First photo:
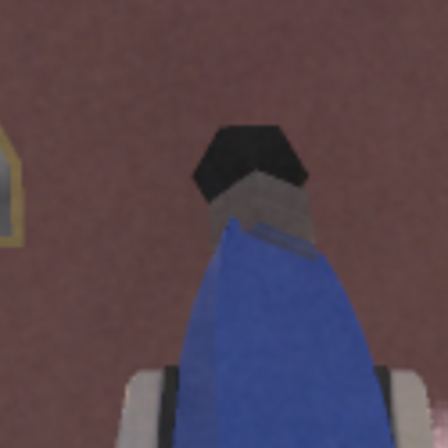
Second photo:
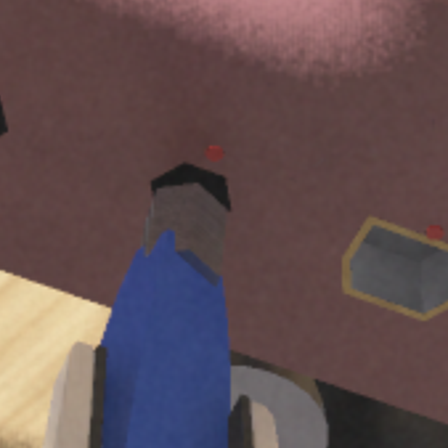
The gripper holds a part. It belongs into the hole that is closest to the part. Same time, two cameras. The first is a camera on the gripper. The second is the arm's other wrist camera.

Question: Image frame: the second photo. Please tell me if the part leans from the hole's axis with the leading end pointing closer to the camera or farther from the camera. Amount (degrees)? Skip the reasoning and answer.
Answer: farther, 3°
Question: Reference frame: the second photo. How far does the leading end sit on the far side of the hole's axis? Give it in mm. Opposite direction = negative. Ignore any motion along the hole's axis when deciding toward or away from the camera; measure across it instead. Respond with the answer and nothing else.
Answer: -2
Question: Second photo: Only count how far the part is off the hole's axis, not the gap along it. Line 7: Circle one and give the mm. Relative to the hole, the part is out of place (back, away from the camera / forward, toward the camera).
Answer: Forward, toward the camera, 2 mm
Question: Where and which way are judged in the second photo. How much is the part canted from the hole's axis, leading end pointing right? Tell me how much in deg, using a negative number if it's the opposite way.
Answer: 1
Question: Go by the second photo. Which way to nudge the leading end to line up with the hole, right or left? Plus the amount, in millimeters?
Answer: 0 mm
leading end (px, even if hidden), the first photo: (261, 221)
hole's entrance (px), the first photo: (250, 175)
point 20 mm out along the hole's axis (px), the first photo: (246, 264)
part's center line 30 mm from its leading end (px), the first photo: (276, 397)
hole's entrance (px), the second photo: (190, 195)
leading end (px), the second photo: (186, 213)
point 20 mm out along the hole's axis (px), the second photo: (177, 328)
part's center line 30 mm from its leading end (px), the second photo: (156, 422)
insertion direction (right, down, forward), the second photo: [0.08, -0.51, 0.86]
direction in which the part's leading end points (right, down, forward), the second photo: [0.10, -0.46, 0.88]
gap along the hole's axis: 5 mm
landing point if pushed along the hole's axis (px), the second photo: (189, 180)
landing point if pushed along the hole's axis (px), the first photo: (261, 199)
